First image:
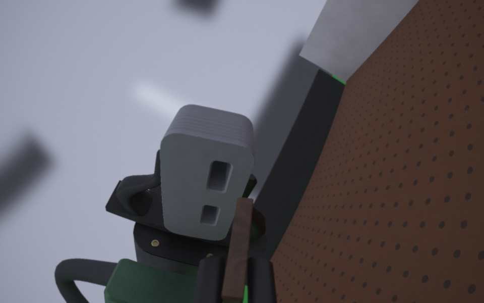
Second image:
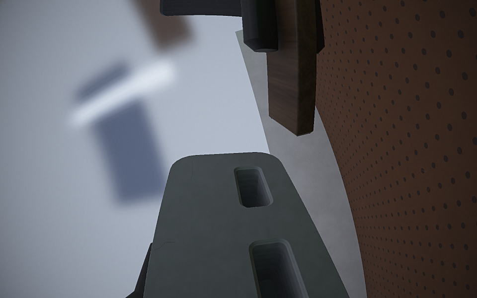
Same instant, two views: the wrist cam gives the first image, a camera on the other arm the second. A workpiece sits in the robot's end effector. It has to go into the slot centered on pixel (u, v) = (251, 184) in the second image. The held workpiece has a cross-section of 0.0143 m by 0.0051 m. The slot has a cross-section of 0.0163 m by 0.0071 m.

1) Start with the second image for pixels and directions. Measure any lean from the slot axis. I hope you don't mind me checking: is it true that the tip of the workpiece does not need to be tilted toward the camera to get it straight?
No
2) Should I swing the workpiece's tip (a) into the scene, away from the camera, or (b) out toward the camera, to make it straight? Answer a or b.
b
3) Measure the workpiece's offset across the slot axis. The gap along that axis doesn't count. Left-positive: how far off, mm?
-8.3 mm
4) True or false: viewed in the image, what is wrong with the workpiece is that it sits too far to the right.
True
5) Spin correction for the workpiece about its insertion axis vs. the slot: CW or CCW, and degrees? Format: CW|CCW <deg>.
CW 12
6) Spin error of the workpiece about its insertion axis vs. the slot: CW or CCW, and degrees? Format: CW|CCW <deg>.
CCW 12
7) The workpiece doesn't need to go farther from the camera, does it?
No, it doesn't.
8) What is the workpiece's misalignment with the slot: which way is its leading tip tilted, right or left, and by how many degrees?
Right, 5 degrees
